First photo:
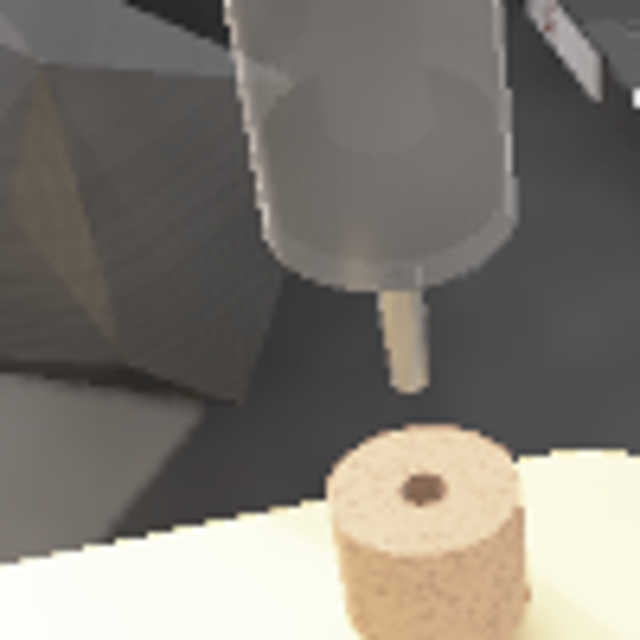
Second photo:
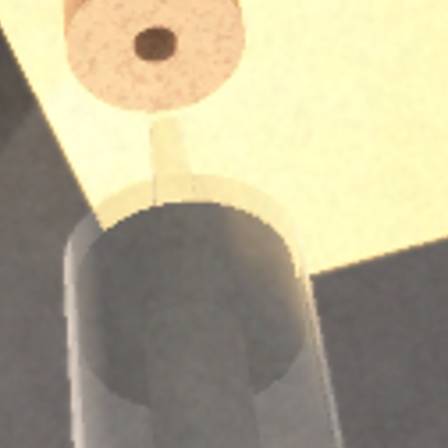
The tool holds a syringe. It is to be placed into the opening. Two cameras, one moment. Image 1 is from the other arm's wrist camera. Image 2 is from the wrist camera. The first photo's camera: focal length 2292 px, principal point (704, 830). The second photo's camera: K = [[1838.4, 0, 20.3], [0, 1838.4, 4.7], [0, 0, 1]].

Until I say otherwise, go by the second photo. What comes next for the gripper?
It's lined up and straight, so push it straight in.
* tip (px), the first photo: (410, 380)
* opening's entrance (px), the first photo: (424, 489)
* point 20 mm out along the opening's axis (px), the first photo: (400, 298)
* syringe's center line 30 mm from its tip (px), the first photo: (369, 49)
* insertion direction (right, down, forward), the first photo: [0.00, 0.64, 0.76]
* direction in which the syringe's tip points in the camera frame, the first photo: [0.00, 0.64, 0.76]
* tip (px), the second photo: (166, 130)
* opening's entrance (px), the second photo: (155, 44)
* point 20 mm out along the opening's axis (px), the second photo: (174, 195)
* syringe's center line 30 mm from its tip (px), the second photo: (201, 399)
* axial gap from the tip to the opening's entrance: 11.8 mm
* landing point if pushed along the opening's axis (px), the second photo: (155, 44)
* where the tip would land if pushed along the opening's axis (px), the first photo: (424, 489)

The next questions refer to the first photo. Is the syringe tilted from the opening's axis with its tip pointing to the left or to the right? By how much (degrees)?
0°

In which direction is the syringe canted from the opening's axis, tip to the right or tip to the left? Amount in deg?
0°
